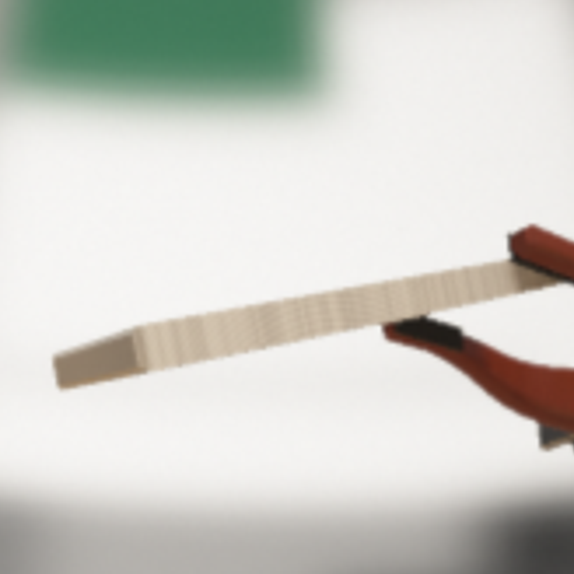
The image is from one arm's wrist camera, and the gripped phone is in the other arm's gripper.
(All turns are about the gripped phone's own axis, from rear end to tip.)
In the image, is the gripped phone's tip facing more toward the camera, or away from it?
Toward
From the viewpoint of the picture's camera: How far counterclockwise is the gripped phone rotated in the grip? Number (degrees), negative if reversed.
-13.0
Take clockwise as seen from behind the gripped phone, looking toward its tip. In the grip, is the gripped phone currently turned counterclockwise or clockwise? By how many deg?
Counterclockwise, 13.0°
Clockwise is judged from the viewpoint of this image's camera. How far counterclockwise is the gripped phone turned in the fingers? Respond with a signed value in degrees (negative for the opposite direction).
-13.0
